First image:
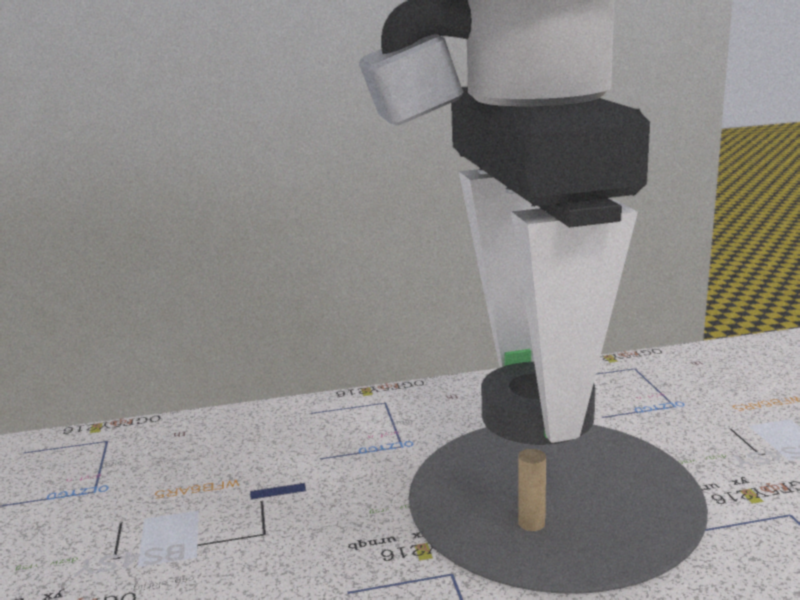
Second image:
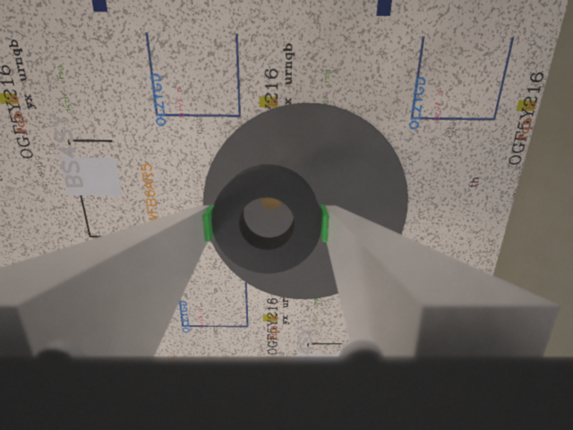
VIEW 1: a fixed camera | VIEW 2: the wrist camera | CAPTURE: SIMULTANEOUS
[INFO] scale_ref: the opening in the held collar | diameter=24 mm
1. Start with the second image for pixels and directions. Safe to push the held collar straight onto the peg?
Yes. It's lined up and straight, so push it straight on.
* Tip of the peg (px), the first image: (532, 456)
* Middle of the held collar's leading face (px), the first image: (537, 416)
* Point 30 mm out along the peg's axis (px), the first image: (532, 394)
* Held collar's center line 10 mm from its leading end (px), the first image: (537, 395)
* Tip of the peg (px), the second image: (271, 199)
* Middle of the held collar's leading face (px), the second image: (268, 214)
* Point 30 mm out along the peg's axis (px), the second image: (268, 217)
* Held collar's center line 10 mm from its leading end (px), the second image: (267, 221)
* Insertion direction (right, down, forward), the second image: [0.00, -0.32, 0.95]
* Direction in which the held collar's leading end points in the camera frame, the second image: [0.00, -0.31, 0.95]
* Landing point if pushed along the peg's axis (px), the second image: (270, 202)
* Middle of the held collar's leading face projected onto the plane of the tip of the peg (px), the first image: (537, 455)
